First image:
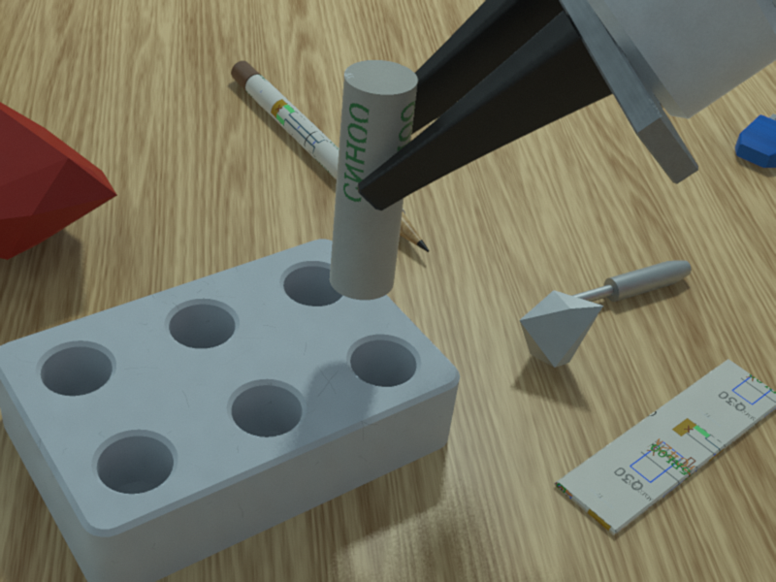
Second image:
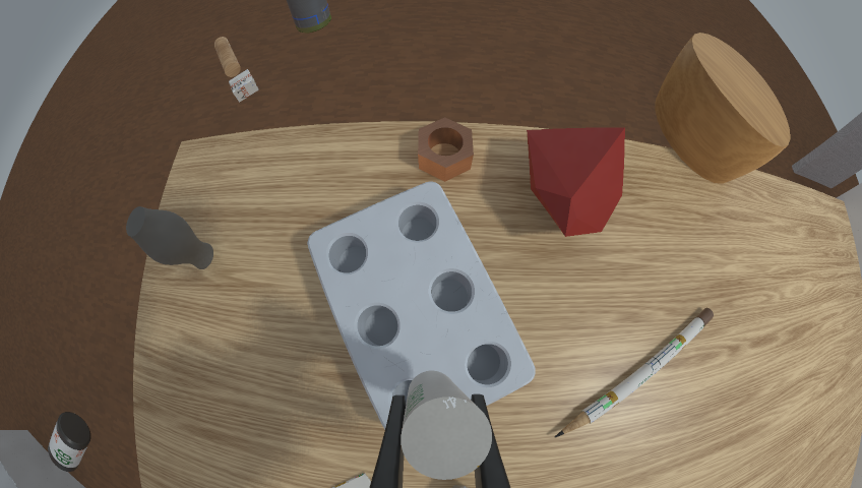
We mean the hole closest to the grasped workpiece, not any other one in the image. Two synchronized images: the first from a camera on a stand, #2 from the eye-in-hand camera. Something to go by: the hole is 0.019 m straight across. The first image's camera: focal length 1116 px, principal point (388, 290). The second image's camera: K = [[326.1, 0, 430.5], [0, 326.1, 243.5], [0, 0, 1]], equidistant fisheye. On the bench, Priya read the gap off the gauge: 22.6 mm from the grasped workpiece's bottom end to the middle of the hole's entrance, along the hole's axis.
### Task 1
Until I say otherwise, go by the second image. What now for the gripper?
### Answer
Tilt the grasped workpiece's tail end 2.8° left, pivoting on its tip. Move the grasped workpiece 9 mm left and 7 mm down in the image. Then push it straight in.

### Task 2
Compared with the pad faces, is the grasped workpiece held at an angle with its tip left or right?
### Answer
left
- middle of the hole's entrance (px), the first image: (383, 360)
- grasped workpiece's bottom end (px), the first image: (361, 280)
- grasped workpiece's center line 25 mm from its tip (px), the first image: (368, 204)
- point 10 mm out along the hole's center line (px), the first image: (387, 334)
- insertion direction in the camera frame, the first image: [-0.09, 0.75, 0.65]
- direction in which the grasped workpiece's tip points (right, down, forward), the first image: [-0.09, 0.79, 0.61]
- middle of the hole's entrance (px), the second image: (412, 400)
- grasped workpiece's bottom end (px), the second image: (431, 393)
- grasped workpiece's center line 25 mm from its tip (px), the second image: (435, 405)
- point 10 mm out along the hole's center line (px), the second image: (410, 404)
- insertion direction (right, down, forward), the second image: [0.00, 0.30, 0.95]
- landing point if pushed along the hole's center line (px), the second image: (431, 385)
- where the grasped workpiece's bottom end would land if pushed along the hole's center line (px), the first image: (355, 339)

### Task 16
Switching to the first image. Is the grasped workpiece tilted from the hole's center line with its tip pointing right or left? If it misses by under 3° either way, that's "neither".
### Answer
neither

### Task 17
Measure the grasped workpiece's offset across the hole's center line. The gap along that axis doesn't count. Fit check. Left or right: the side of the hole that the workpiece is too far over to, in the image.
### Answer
Left

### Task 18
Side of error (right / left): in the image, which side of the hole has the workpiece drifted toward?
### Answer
Left
